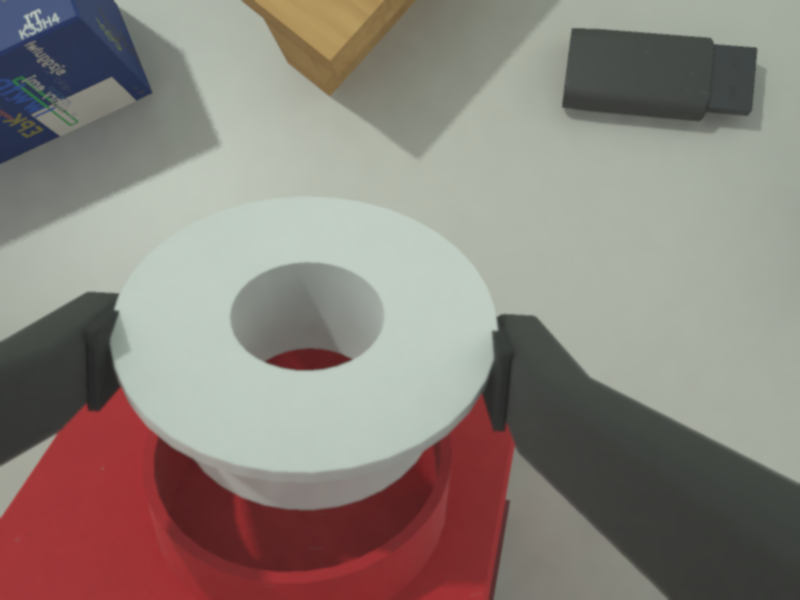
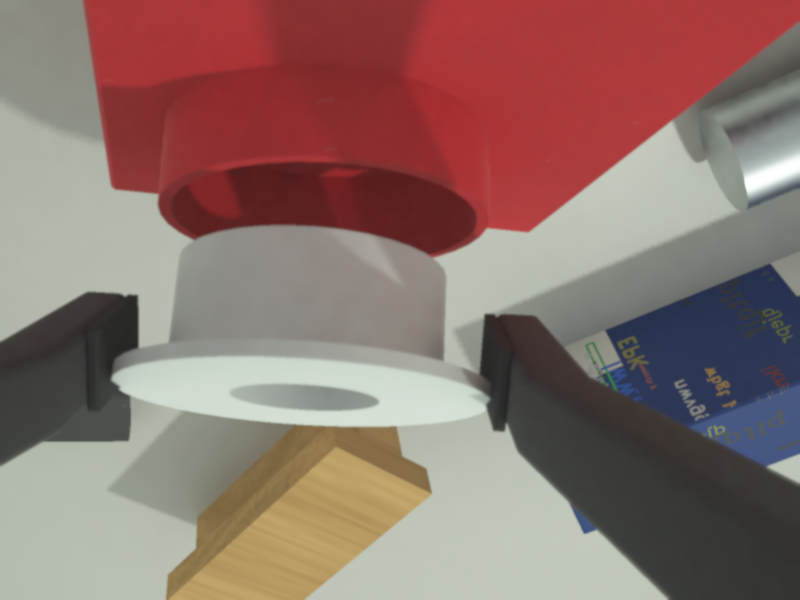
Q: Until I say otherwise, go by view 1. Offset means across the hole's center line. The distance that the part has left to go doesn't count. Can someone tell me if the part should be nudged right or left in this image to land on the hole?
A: It should be nudged left.
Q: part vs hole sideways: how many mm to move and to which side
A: 1.9 mm, left
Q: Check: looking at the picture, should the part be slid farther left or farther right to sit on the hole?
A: Farther left
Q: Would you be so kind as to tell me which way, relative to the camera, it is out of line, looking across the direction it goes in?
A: Away from the camera
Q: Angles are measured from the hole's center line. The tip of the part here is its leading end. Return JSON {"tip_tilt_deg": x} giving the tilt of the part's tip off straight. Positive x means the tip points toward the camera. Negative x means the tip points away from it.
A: {"tip_tilt_deg": -2}
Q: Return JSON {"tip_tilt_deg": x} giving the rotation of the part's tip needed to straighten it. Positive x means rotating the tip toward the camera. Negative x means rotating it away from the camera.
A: {"tip_tilt_deg": 2}
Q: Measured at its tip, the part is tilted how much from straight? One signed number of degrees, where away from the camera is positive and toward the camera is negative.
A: +2°
